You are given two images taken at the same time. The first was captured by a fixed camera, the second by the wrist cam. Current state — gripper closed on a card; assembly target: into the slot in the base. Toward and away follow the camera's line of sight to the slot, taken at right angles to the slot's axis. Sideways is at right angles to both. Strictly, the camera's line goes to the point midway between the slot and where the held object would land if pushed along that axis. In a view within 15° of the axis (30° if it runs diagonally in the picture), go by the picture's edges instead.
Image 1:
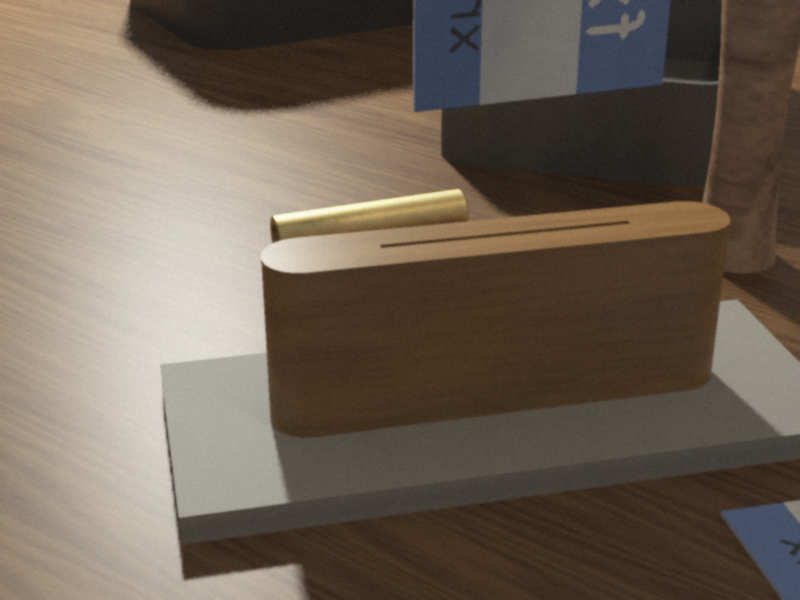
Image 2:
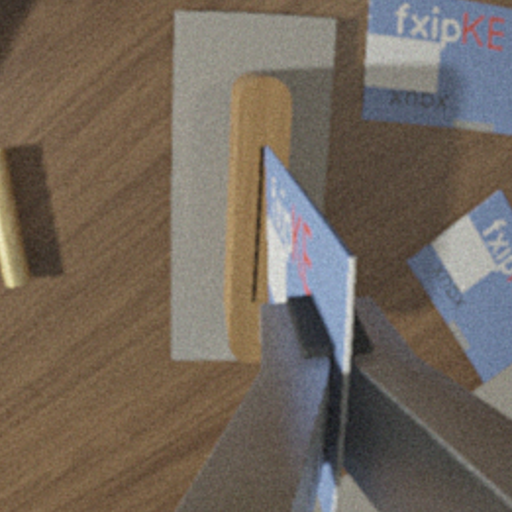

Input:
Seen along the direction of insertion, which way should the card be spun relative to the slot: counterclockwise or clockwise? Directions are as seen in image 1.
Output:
It should be spun clockwise.

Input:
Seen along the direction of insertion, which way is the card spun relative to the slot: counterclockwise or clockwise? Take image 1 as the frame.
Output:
It's spun counterclockwise.

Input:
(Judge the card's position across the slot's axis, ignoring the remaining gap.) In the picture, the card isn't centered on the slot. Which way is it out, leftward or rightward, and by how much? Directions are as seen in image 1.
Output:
Rightward, 5.7 mm

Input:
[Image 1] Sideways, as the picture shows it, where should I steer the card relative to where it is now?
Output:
Further left

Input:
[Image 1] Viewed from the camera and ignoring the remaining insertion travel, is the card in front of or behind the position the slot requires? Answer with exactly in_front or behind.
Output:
behind

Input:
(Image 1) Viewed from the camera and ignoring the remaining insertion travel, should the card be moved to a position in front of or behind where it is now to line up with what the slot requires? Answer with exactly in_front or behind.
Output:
in_front
